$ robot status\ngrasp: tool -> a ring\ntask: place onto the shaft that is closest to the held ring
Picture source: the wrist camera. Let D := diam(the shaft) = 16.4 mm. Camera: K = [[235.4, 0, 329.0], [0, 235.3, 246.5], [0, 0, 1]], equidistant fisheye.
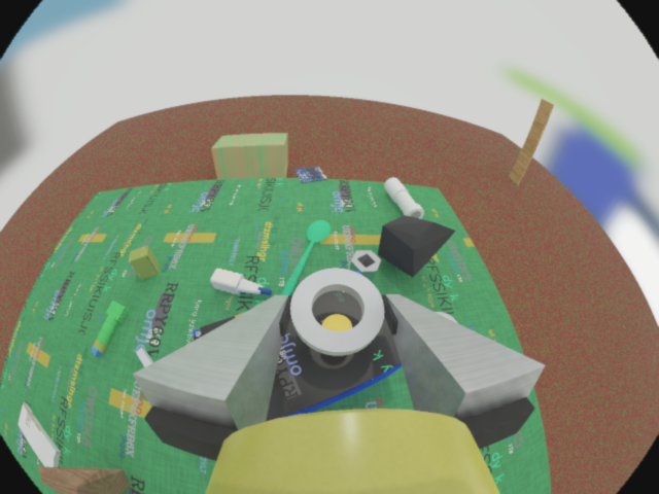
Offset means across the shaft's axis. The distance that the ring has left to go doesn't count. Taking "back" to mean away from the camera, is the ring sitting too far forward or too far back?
too far back
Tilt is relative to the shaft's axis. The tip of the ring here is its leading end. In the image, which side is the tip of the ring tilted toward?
Left
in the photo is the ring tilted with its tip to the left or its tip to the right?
left
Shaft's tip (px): [336, 327]
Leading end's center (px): [337, 312]
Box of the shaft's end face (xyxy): [321, 314, 352, 342]
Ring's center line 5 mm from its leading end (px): [337, 308]
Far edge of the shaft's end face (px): [337, 314]
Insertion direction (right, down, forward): [0.00, 0.65, 0.76]
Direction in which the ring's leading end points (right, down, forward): [-0.06, 0.65, 0.76]
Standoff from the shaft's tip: 7 mm
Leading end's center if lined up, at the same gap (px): [337, 323]
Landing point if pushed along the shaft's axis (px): [336, 317]
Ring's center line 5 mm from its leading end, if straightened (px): [337, 308]
